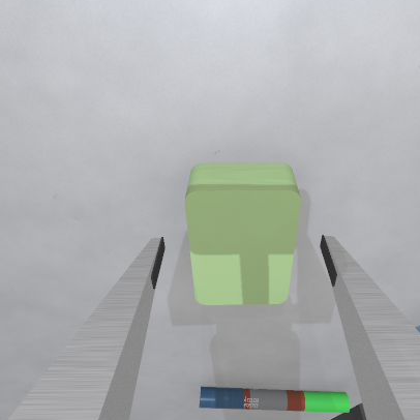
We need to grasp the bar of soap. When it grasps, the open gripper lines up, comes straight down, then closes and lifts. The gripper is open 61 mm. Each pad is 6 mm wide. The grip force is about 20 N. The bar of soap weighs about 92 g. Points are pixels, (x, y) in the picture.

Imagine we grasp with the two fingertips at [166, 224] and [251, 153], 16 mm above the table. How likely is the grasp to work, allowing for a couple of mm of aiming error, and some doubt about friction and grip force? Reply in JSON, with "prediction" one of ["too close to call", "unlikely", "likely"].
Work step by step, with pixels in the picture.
Way in: clear.
The fingers overlap it by 9 mm from their tips.
They meet a corner or a slope.
That's too steep for friction to hold.
Answer: {"prediction": "unlikely"}
